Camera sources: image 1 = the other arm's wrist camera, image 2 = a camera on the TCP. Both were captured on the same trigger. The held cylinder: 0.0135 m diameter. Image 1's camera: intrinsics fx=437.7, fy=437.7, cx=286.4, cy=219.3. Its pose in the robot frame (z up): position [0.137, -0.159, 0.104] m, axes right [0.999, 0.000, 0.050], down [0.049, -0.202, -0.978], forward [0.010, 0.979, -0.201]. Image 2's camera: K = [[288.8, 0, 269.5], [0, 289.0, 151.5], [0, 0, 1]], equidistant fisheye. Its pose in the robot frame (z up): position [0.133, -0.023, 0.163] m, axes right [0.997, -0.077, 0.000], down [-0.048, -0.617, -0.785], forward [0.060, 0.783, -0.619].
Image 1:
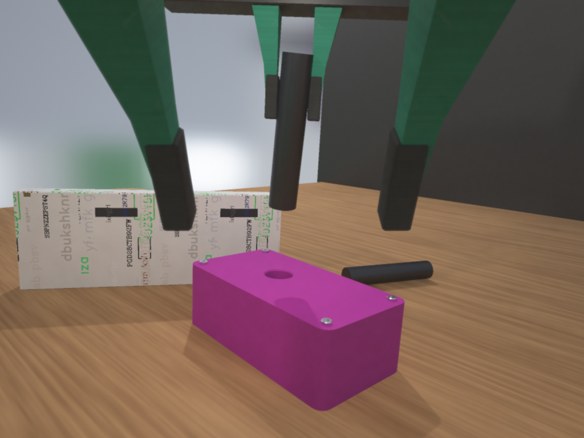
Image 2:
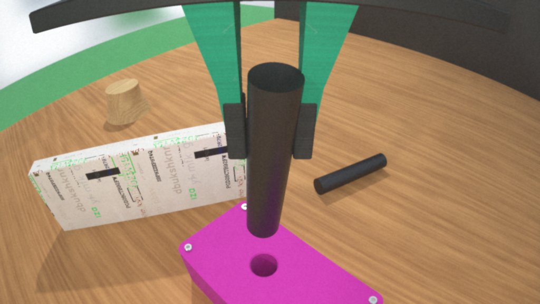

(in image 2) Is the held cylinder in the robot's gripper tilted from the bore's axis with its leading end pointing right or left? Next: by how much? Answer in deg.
3° left
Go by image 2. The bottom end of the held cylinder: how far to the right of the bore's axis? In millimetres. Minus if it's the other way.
0.1
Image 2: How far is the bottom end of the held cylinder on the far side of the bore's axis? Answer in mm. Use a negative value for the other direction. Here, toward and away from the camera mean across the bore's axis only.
-0.1
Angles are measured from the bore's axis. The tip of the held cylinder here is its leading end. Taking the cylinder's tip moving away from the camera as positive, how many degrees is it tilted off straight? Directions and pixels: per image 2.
9°
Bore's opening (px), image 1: x=278, y=274
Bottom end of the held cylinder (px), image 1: x=282, y=206
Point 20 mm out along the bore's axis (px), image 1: x=280, y=235
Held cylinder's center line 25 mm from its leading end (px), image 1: x=287, y=155
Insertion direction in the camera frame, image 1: [-0.05, 0.98, 0.20]
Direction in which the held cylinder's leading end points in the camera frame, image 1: [-0.10, 0.93, 0.35]
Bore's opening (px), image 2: x=263, y=264
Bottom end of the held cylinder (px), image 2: x=262, y=223
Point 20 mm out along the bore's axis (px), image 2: x=263, y=242
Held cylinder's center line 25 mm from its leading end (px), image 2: x=266, y=188
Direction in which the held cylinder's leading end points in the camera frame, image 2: [-0.06, 0.68, 0.73]
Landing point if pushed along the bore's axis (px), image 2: x=264, y=264
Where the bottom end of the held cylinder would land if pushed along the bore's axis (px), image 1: x=279, y=274
